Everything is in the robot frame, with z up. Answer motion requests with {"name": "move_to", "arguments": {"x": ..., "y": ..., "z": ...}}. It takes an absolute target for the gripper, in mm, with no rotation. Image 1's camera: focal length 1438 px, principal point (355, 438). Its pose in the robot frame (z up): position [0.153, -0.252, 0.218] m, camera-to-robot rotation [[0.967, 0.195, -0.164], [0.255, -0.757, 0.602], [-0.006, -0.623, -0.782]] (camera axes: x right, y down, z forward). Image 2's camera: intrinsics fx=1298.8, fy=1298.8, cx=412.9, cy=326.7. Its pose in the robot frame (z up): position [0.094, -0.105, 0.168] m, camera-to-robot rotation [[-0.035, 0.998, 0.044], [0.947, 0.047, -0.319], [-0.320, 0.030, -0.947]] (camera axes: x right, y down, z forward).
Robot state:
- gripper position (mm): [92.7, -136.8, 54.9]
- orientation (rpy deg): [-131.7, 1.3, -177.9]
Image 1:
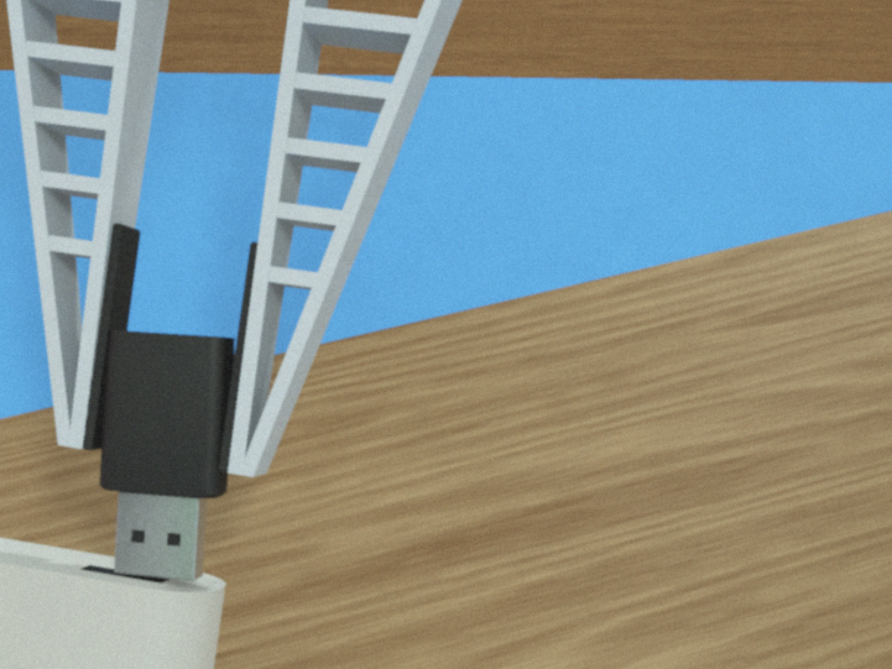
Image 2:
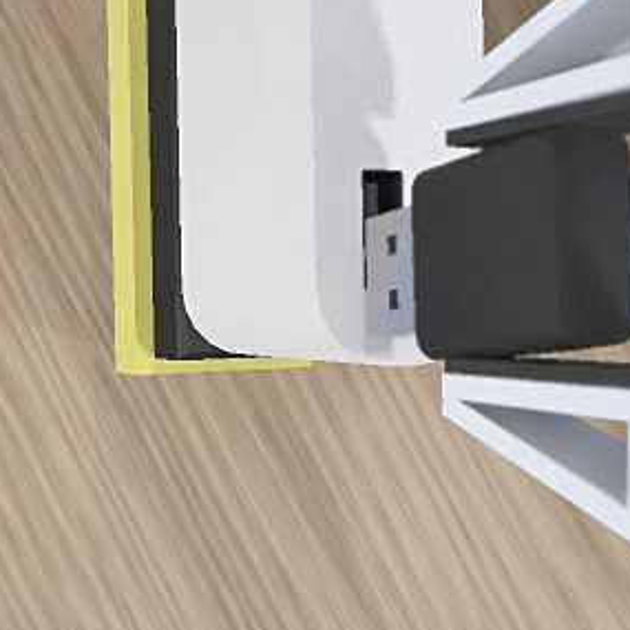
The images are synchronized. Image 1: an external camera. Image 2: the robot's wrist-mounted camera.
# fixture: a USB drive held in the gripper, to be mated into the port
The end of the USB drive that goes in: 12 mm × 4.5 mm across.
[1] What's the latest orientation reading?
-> [-131.7, 1.3, -177.9]
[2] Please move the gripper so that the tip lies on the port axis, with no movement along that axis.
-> {"name": "move_to", "arguments": {"x": 87.7, "y": -136.9, "z": 54.7}}
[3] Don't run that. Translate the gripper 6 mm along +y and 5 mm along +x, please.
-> {"name": "move_to", "arguments": {"x": 97.7, "y": -130.8, "z": 54.9}}
